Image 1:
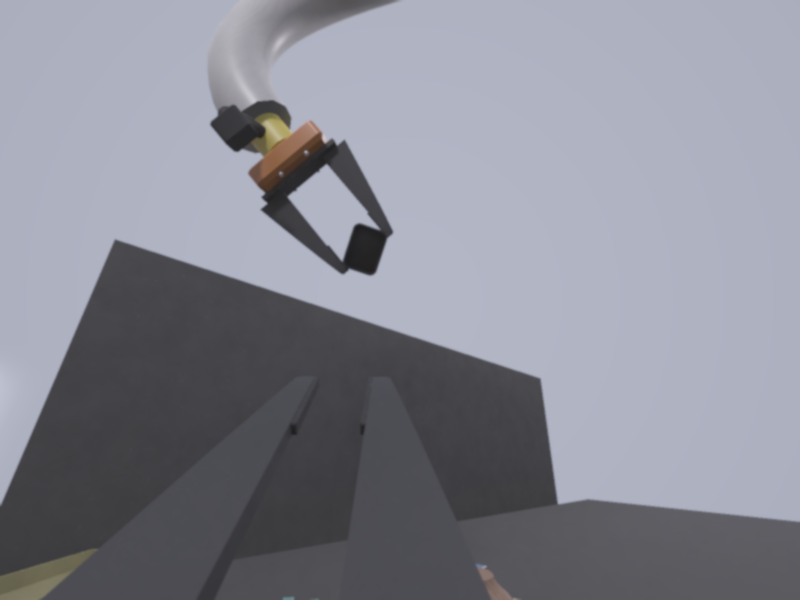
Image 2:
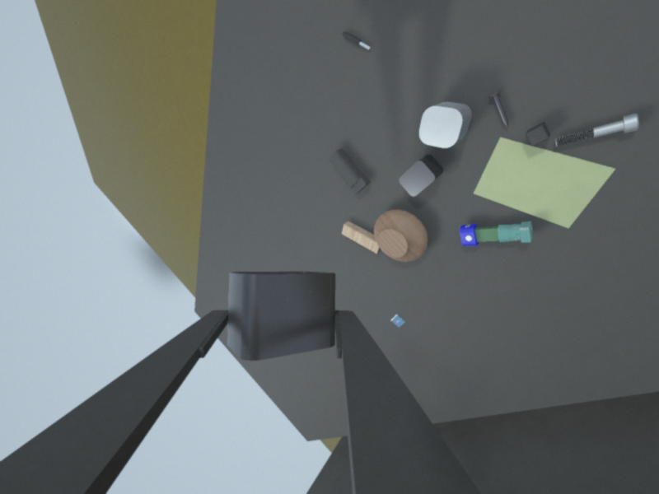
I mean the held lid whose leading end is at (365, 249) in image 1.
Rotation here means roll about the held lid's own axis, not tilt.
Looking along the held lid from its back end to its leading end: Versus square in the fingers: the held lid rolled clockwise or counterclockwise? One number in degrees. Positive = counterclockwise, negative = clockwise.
-32
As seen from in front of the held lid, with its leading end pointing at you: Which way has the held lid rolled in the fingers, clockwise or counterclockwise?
Counterclockwise
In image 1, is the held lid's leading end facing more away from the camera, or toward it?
Toward
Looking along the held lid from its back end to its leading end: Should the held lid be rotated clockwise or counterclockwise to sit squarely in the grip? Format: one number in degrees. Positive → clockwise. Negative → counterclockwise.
-32
